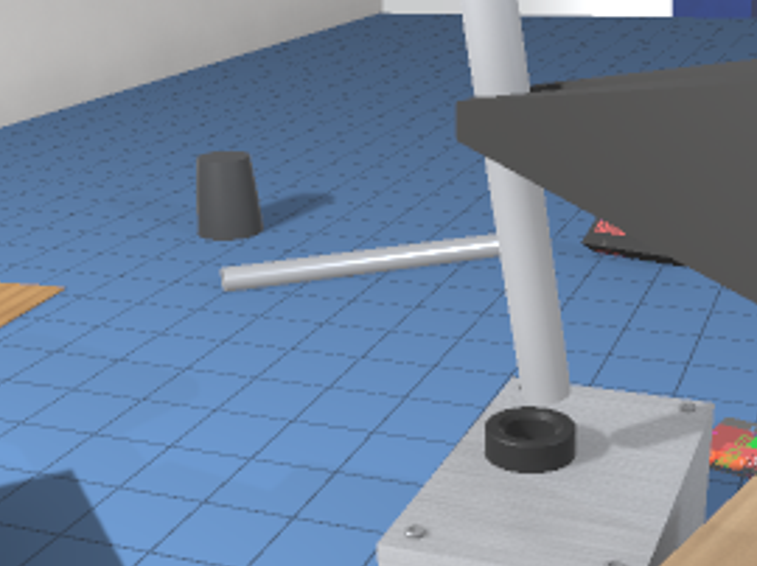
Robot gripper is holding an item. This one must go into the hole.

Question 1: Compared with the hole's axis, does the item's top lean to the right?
No
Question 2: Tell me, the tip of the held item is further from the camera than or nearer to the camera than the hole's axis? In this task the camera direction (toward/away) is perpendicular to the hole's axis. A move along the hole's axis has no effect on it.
Nearer
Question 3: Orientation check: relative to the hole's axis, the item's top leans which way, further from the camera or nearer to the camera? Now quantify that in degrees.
Nearer, 5°
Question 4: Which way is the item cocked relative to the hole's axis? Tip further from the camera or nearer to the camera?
Further
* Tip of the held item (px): [546, 393]
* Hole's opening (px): [530, 424]
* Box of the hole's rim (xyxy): [503, 413, 557, 436]
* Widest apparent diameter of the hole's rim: 54 px
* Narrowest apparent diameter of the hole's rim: 23 px
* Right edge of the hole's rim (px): [557, 425]
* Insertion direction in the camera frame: [0.03, 0.91, 0.42]
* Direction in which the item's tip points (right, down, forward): [0.18, 0.86, 0.48]
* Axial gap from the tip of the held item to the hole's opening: 0.0096 m
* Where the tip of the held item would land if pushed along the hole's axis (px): [545, 434]
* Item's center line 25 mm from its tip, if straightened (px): [549, 279]
